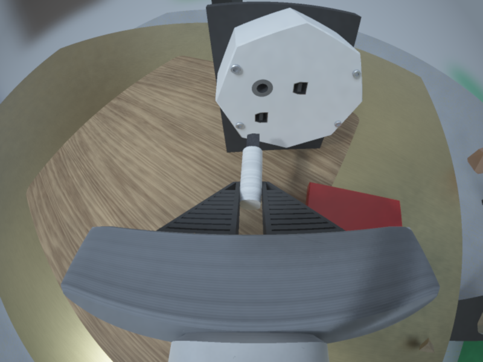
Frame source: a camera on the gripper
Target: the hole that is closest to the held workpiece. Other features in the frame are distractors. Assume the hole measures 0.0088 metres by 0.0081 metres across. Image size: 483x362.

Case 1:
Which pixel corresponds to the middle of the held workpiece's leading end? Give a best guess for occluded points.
(253, 137)

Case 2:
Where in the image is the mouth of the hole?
(261, 117)

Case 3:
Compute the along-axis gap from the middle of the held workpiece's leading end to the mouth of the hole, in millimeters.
18.1 mm

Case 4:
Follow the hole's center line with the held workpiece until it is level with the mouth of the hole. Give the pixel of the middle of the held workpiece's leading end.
(251, 117)

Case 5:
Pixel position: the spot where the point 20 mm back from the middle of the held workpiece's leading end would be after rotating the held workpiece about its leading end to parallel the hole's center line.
(256, 164)

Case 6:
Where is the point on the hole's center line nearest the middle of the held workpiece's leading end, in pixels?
(264, 137)

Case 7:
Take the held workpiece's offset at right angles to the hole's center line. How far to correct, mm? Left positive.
-6.7 mm

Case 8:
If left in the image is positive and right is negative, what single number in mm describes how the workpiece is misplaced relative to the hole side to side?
+6.7 mm

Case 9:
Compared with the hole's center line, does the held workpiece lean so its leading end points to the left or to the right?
Right

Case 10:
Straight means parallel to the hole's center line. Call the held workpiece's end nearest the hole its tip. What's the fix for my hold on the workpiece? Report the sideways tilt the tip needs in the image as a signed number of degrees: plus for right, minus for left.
-6°

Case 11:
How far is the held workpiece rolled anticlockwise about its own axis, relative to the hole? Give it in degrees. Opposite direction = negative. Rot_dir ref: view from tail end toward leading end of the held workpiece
0

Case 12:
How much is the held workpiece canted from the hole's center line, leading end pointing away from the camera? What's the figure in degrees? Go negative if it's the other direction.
0
